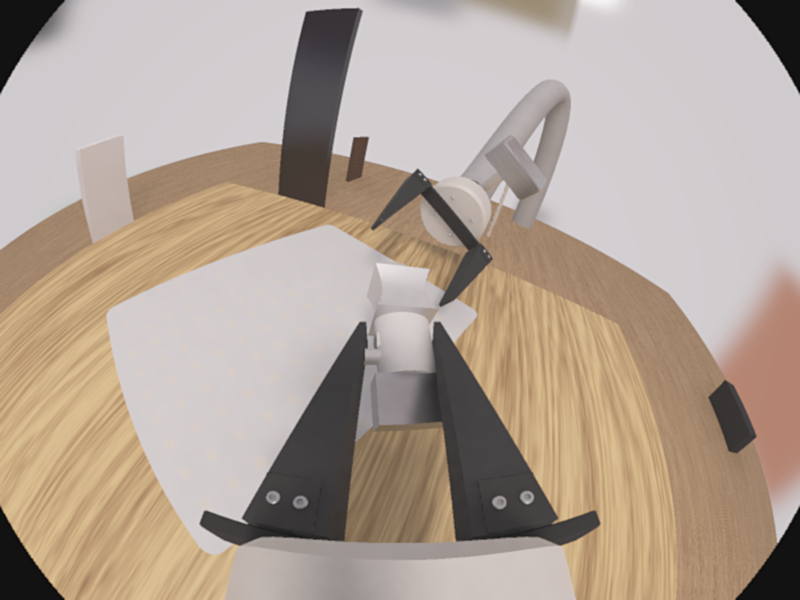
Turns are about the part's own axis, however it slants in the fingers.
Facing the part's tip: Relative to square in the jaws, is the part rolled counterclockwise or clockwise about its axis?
Counterclockwise

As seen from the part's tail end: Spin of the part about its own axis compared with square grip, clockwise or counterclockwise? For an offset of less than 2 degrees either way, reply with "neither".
Clockwise

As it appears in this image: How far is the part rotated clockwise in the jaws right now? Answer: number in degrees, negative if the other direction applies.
+15

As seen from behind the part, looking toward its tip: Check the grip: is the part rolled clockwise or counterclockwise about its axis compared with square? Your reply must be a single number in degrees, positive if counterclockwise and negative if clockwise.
-15
